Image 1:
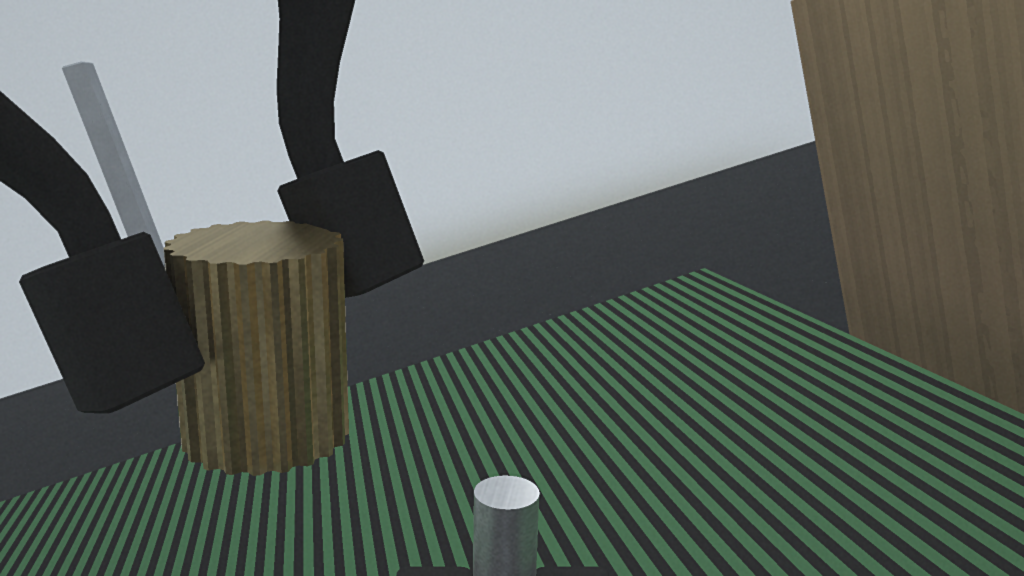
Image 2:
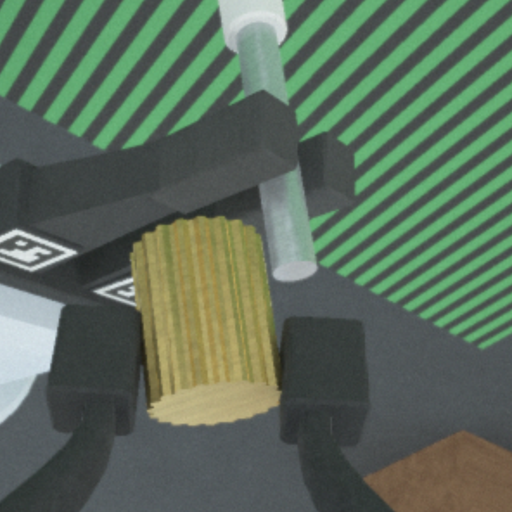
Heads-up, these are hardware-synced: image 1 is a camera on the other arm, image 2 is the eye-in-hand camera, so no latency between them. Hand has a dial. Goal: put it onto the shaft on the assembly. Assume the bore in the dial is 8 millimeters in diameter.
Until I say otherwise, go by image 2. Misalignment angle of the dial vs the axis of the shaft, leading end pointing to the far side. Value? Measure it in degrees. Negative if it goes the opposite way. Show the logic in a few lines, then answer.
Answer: If it were straight, the dial would be seen about 63° from end-on
It's seen about 63° from end-on
Its tail end leans 63 - 63 = 0°
Final answer: 0
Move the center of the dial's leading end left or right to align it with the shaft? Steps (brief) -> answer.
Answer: Leading end at (196,249), shaft at (294,271)
Gap along the axis ≈ 5.5 mm
Pushed straight on, it lands at (191,215)
Its miss has a component of 93.2 px left
Scale that way ≈ 6.31 px/mm
Offset = 93.2 / 6.31 = 14.8 mm
Final answer: Right
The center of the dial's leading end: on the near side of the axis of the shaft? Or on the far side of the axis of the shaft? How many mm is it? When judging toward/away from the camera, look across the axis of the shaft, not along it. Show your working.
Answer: Image 2: leading end at (196,249), shaft at (294,271)
Image 1: leading end at (267,435), shaft at (506,491)
Let g be the gap along the axis, d the offset away from image 2's camera, and s the offset to the right in image 2
s ≈ -14.8 mm
In image 2 it looks -5.6 mm out along the axis: 0.91 g + 0.42 d + 0.02 s = -5.6
In image 1 it looks -28.4 mm across the axis (right is positive): 0.82 d + 0.57 s = -28.4
Solving: g = 5.4 mm, d = -24.3 mm
Final answer: 24.3 mm to the near side
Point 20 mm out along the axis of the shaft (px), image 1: (510,331)
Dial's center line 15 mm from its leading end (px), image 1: (259,315)
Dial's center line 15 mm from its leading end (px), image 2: (208,345)
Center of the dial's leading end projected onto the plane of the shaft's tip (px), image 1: (269,477)
